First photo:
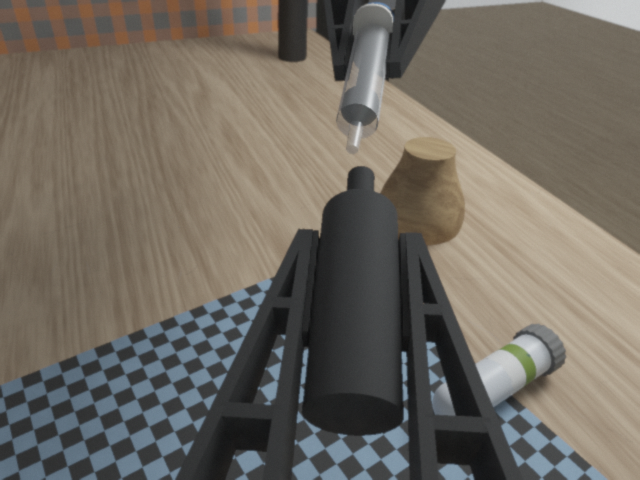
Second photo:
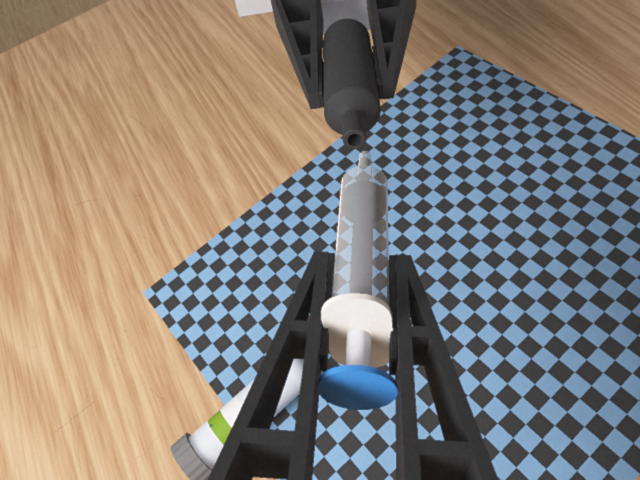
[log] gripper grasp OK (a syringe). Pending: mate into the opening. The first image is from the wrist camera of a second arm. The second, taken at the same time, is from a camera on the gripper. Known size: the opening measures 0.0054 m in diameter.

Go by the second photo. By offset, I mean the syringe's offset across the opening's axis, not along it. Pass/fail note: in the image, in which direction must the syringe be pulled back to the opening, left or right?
Left
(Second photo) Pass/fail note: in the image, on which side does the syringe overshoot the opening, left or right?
Right
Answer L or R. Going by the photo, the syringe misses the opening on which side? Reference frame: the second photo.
R
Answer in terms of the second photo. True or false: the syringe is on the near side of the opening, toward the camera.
True
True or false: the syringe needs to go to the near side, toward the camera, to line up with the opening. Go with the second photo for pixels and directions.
False
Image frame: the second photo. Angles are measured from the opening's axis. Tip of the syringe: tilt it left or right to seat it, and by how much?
Left by 5°
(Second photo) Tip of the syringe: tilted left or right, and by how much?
Right by 5°
